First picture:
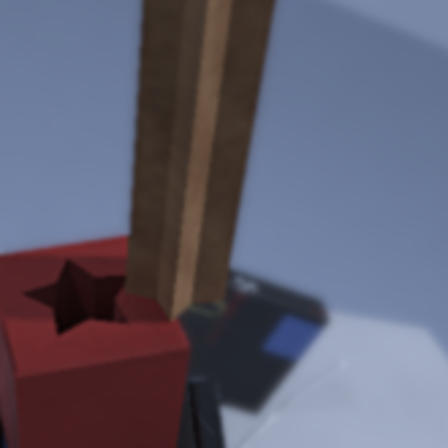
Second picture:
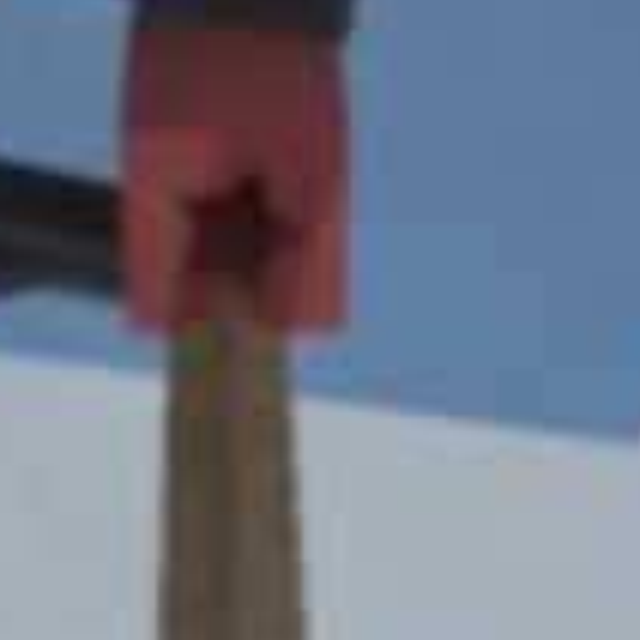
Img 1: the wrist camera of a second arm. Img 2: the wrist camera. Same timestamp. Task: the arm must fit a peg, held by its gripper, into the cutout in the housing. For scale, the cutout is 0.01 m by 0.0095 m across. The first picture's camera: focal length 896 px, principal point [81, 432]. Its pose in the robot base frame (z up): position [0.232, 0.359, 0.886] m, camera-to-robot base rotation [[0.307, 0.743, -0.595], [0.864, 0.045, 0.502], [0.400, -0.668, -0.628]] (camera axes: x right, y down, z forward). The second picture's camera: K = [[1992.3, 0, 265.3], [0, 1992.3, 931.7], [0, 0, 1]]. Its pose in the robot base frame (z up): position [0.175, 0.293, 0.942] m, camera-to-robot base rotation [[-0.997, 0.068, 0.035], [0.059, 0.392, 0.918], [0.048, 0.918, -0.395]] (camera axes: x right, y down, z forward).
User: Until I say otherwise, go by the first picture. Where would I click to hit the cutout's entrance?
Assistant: [81, 296]
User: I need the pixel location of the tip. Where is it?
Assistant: [175, 286]
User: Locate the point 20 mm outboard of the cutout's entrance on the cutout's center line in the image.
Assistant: [83, 78]
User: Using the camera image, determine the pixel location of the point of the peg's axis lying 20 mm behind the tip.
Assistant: [200, 67]
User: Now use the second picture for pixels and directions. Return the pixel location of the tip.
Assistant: [226, 349]
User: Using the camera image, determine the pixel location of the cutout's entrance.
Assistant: [235, 235]
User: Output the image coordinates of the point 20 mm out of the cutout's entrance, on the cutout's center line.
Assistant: [238, 373]
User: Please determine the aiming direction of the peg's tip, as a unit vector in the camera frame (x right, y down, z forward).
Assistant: [-0.02, -0.67, 0.74]
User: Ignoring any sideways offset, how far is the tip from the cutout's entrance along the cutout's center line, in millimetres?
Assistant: 0.1 mm
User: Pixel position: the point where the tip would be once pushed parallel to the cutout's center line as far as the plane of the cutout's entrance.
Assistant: [226, 349]
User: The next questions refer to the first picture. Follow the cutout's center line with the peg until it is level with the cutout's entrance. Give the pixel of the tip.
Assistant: [175, 287]
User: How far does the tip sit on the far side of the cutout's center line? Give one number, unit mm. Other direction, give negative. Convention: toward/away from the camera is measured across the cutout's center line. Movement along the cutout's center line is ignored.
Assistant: 1.9
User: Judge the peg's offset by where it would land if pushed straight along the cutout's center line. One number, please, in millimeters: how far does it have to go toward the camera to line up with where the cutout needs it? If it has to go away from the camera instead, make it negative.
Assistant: +1.9 mm
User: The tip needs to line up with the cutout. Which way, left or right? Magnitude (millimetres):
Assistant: left, 8.0 mm
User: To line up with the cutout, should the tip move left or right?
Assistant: left
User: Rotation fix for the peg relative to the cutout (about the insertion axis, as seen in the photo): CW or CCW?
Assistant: CW
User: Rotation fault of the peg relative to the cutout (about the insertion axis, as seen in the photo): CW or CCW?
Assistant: CCW
